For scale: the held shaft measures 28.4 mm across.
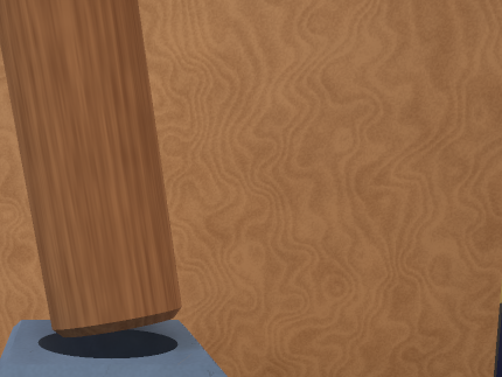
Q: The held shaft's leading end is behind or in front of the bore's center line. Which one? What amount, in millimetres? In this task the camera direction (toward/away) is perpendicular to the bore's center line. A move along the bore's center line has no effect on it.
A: 2.5 mm behind

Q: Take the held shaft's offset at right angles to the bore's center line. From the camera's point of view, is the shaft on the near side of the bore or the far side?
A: The far side.

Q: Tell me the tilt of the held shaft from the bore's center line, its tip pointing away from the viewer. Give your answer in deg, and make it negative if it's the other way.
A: -7.1

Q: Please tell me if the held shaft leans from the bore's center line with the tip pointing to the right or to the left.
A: Right

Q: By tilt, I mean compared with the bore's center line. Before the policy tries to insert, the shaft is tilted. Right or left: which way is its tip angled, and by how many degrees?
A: Right, 10.6 degrees

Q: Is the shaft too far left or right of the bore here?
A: right

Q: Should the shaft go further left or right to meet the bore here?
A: left

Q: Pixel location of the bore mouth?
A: [107, 342]

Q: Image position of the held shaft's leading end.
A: [117, 326]

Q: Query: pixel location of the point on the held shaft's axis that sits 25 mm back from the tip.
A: [98, 209]

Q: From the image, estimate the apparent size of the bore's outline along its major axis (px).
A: 140

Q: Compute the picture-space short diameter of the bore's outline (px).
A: 30

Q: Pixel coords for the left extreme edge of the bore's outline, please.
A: [38, 341]

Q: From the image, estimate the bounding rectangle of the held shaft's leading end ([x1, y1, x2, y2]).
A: [63, 316, 173, 337]

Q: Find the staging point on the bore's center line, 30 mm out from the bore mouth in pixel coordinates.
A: [110, 195]

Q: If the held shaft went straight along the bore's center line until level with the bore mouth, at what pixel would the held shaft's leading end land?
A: [117, 339]

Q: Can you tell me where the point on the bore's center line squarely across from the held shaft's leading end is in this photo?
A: [107, 329]
